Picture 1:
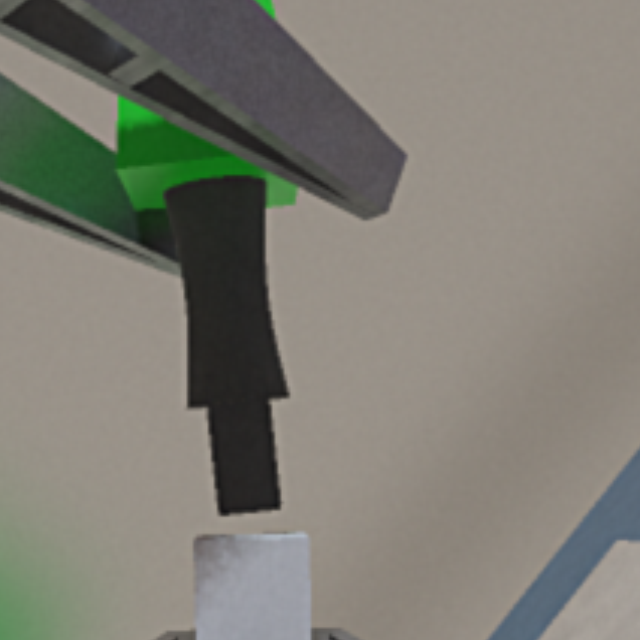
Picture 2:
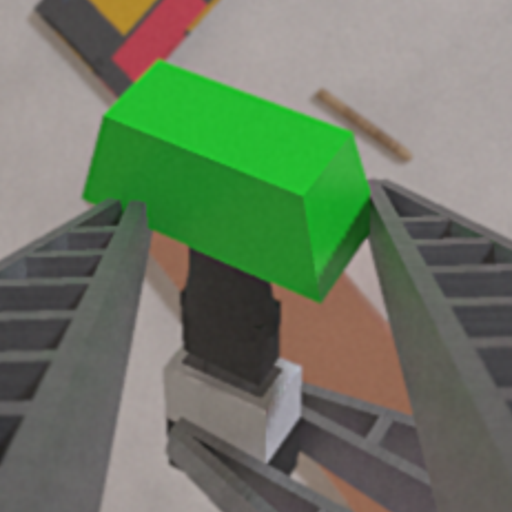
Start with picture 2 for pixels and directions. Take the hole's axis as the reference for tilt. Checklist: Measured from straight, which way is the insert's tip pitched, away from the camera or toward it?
The tip is pitched 6° away from the camera.
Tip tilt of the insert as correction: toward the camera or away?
As correction, the tip should be tilted 6° toward the camera.
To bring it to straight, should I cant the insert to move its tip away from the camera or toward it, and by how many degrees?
Tip toward the camera, 6°
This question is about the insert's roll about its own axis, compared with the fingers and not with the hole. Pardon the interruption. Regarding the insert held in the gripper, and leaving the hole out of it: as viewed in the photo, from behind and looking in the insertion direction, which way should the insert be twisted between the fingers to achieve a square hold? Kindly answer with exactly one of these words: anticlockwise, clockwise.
anticlockwise
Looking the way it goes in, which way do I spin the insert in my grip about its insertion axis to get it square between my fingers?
Counterclockwise
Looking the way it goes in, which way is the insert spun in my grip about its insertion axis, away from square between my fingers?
Clockwise
